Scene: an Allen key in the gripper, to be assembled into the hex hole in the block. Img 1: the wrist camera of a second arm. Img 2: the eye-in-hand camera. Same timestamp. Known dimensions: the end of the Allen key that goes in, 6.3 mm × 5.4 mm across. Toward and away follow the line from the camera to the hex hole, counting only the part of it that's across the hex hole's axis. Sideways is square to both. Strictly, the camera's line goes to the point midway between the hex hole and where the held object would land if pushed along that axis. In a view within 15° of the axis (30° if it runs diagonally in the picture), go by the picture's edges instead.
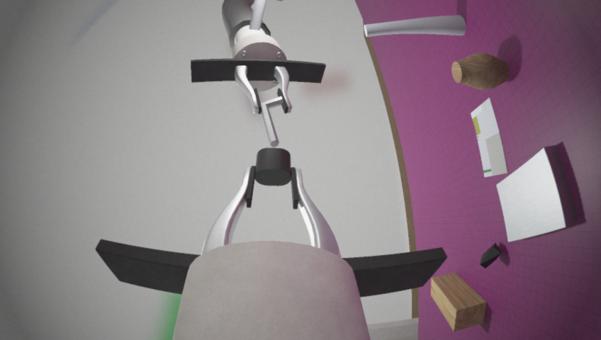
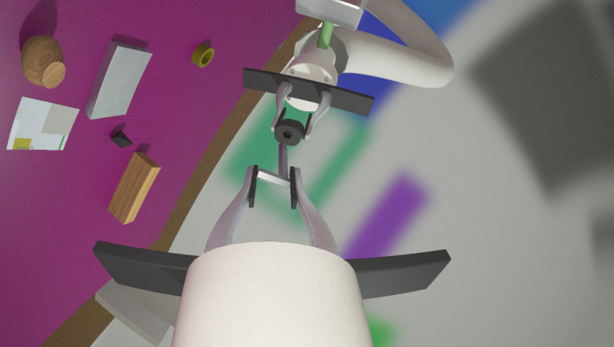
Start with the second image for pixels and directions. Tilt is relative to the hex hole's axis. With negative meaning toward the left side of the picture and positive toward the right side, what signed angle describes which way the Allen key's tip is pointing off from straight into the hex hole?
-12.8°

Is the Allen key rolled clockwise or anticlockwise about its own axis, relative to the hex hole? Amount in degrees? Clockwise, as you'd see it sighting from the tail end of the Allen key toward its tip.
Can't tell exactly from this view: probably between 29.0 deg clockwise and 1.0 deg anticlockwise. A closer look or another angle would help.

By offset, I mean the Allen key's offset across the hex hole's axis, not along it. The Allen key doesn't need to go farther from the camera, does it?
No, it doesn't.

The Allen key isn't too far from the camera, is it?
Yes, it is.
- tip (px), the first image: (274, 144)
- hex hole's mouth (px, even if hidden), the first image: (274, 155)
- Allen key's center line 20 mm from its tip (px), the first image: (269, 124)
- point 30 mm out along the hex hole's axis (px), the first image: (275, 122)
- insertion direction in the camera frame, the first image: [0.04, 0.78, -0.62]
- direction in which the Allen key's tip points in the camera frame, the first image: [0.26, 0.76, -0.59]
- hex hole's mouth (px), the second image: (287, 134)
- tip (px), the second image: (282, 145)
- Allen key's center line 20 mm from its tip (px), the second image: (283, 160)
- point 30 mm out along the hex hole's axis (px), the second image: (277, 152)
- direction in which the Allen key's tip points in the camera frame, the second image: [-0.08, -0.57, 0.82]
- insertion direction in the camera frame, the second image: [0.14, -0.51, 0.85]
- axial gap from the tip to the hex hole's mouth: 12.6 mm
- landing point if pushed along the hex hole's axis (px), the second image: (286, 138)
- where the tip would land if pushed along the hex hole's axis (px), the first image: (274, 159)
